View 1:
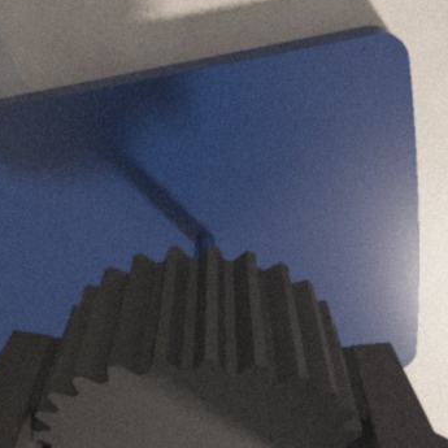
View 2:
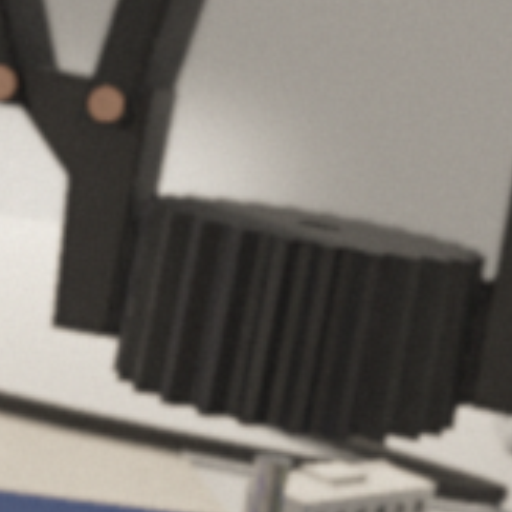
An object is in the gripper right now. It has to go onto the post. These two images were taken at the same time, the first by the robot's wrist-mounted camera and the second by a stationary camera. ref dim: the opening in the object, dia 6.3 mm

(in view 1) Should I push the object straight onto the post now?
Yes. It's lined up and straight, so push it straight on.
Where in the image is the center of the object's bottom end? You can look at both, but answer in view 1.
(201, 350)
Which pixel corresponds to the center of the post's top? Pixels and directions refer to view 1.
(202, 317)
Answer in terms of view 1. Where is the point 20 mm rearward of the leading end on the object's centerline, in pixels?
(197, 439)
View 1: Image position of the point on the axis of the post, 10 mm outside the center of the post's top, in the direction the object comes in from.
(201, 354)
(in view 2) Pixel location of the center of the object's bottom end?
(286, 395)
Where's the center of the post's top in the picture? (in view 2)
(274, 458)
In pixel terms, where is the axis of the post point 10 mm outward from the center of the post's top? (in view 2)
(288, 387)
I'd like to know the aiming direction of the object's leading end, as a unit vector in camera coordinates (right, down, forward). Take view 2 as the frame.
[-0.19, 0.98, -0.03]
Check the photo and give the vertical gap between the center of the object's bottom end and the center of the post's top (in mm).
8.9 mm
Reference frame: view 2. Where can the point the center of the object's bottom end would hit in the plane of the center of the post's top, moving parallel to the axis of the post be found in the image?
(274, 458)
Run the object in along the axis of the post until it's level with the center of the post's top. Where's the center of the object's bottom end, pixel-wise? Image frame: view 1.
(202, 317)
